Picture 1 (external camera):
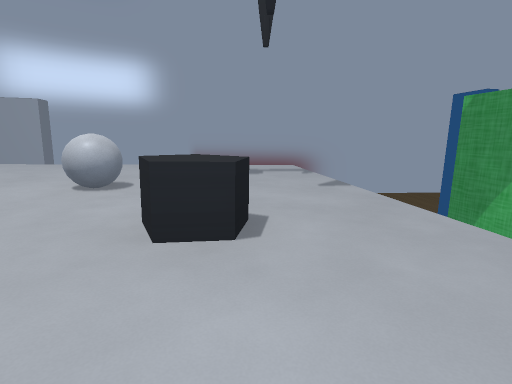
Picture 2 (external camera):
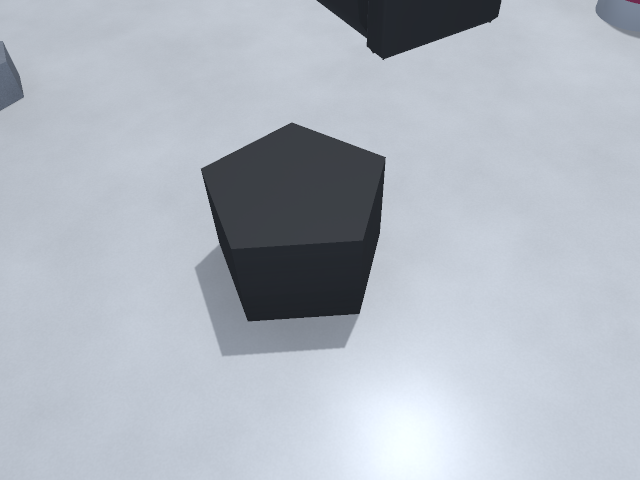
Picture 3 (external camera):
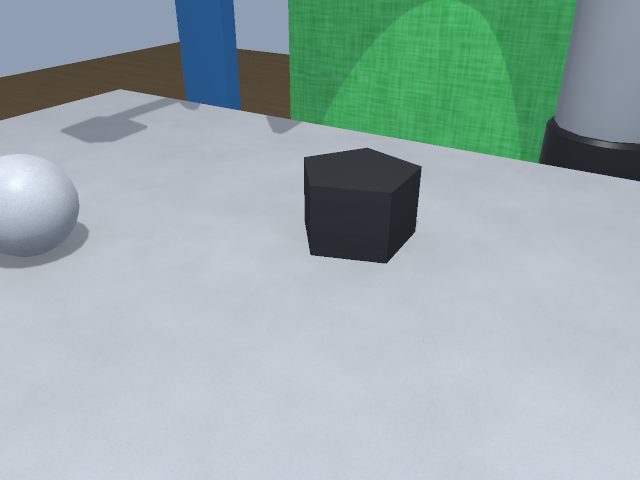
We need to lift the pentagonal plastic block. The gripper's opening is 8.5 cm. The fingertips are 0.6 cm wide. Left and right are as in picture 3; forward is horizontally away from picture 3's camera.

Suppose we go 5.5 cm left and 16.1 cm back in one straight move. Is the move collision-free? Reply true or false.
true
